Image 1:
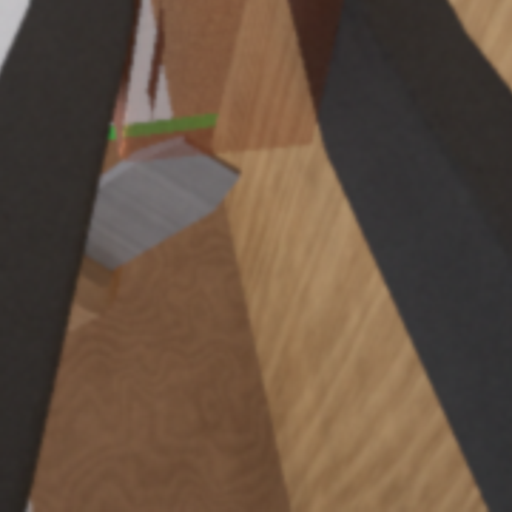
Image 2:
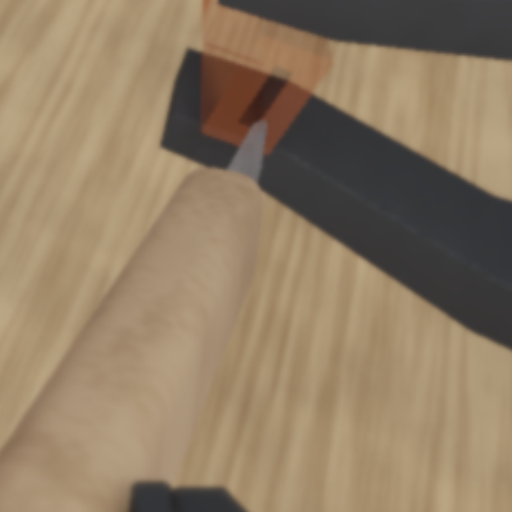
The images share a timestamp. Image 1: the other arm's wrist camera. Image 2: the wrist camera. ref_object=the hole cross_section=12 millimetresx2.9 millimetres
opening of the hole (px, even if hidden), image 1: (204, 99)
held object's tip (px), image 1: (212, 156)
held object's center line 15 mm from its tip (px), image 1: (145, 199)
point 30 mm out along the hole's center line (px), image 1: (167, 305)
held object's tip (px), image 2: (262, 144)
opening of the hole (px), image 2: (265, 98)
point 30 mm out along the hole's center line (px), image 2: (275, 255)
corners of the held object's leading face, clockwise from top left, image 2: (263, 119), (267, 120), (260, 168), (256, 168)
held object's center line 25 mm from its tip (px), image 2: (231, 203)
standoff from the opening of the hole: 7.8 mm
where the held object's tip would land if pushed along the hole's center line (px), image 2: (260, 108)
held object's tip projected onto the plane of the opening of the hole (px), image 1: (223, 99)
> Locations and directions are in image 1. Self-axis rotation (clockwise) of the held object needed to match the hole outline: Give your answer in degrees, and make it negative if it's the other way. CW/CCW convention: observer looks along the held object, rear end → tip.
21
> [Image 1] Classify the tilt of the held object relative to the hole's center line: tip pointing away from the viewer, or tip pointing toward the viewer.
toward
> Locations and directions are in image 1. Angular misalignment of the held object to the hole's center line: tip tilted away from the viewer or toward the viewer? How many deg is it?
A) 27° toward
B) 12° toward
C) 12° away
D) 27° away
B
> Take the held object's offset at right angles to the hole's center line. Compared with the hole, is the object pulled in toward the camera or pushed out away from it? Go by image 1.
Pushed out
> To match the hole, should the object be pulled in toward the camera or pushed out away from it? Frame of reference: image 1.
Pulled in
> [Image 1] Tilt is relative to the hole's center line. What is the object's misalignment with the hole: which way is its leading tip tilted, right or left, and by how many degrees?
Right, 26 degrees
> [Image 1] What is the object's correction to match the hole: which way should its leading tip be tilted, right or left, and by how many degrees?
Left, 26 degrees
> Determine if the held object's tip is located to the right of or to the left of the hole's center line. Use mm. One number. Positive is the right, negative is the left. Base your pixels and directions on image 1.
1.9
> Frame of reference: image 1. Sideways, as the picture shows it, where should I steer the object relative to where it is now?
Further left
